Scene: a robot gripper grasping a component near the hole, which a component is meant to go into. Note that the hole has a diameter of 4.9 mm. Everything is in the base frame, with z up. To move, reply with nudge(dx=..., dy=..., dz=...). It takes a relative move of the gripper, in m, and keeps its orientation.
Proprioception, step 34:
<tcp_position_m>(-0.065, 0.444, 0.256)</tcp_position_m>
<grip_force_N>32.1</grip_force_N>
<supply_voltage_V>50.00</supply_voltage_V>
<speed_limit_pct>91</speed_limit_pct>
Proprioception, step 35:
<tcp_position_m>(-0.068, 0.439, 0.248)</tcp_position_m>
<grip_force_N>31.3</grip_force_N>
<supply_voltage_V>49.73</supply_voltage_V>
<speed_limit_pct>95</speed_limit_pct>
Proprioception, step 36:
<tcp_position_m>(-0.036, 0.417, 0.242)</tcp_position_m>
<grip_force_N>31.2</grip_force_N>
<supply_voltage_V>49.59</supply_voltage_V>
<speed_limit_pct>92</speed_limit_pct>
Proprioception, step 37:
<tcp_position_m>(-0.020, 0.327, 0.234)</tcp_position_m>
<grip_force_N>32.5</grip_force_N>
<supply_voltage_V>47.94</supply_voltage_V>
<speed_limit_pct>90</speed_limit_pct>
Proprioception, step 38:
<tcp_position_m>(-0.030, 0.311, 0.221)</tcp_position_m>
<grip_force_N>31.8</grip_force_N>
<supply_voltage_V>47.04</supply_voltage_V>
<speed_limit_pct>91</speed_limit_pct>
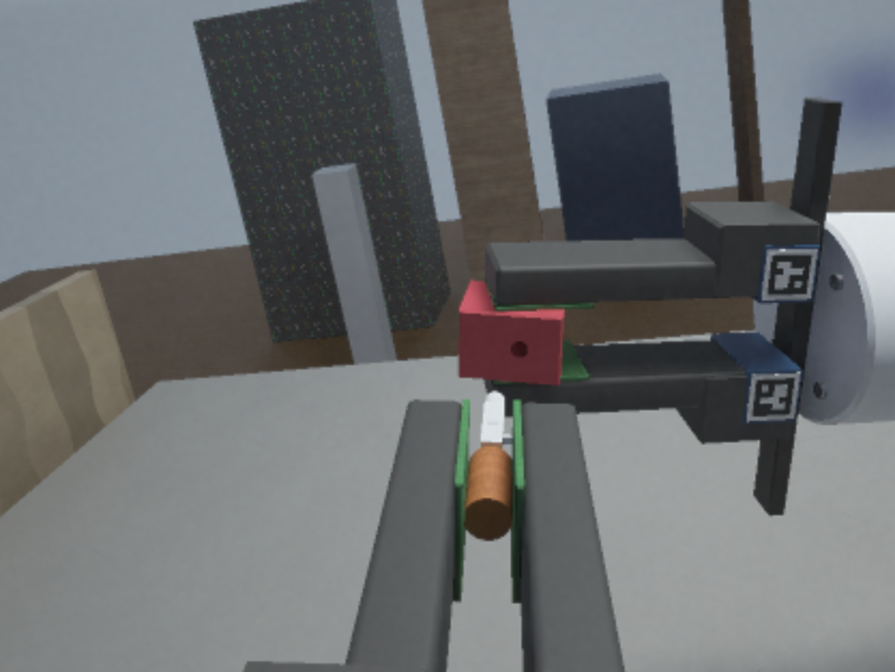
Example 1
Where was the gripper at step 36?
(-0.036, 0.417, 0.242)
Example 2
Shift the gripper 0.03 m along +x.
nudge(dx=0.030, dy=0.000, dz=0.000)
